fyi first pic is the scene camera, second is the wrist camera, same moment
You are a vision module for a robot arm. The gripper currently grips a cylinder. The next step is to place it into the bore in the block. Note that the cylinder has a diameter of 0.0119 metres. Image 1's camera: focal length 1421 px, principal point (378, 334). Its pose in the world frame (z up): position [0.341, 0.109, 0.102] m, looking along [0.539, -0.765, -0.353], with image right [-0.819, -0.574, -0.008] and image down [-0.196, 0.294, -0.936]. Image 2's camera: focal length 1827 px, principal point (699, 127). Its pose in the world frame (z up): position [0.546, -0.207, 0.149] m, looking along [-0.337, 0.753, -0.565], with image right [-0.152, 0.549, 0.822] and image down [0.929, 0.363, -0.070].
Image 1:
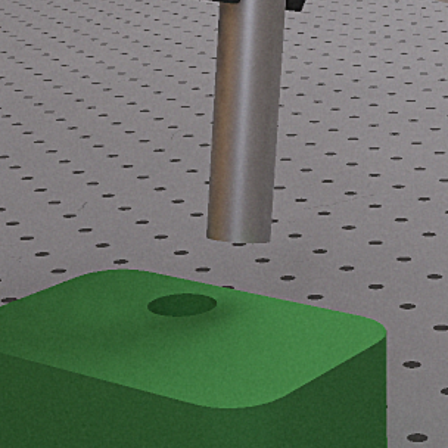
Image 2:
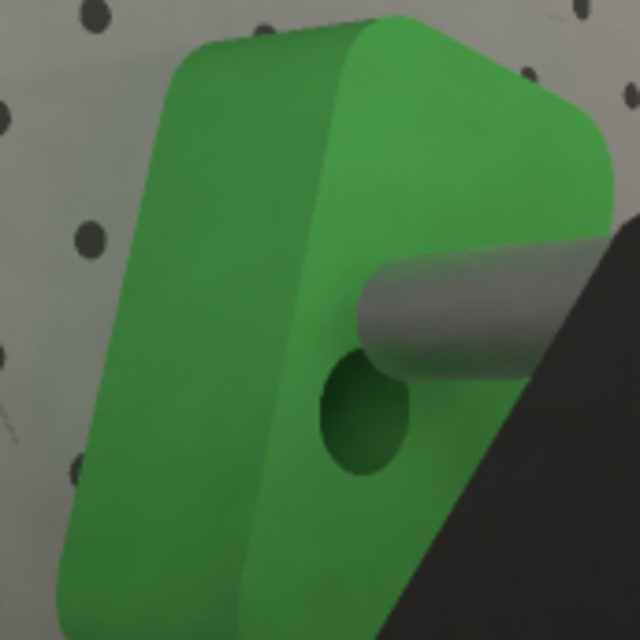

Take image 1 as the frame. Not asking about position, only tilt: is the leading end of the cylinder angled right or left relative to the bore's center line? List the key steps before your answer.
Leading end at (238, 239)
30 mm back along its center line: (248, 75)
If it were straight, that would be at (231, 77)
The difference has a component of 18.0 px right
At about 5.57 px/mm, that's 18.0 / 5.57 = 3.2 mm
Its back end leans asin(3.2 / 30) = 6° that way, so its leading end points left
=> Left
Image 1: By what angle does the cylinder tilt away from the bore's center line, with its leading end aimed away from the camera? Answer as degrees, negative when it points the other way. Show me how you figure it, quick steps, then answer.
If it were straight, the cylinder would be seen about 73° from end-on
It's seen about 83° from end-on
Its back end leans 83 - 73 = 10° away from the camera, so its leading end points towards the camera
=> -10
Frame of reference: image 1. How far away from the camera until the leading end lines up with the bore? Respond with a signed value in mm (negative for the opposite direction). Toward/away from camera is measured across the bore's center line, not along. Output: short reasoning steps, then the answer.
Image 1: leading end at (238, 239), bore at (182, 304)
Image 2: leading end at (408, 318), bore at (366, 410)
Let g be the gap along the axis, d the offset away from image 1's camera, and s the offset to the right in image 1
s ≈ 11.0 mm
In image 1 it looks 11.6 mm out along the axis: 0.94 g + 0.33 d - 0.01 s = 11.6
In image 2 it looks 3.6 mm out along the axis: 0.71 g - 0.62 d - 0.34 s = 3.6
Solving: g = 11.8 mm, d = 1.7 mm
=> -1.7
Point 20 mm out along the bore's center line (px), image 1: (175, 201)
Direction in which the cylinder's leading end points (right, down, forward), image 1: [-0.08, 0.98, 0.18]
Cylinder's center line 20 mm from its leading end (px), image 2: (539, 310)
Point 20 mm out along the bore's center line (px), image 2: (515, 414)
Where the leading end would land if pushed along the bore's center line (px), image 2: (322, 319)
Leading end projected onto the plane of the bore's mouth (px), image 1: (241, 299)
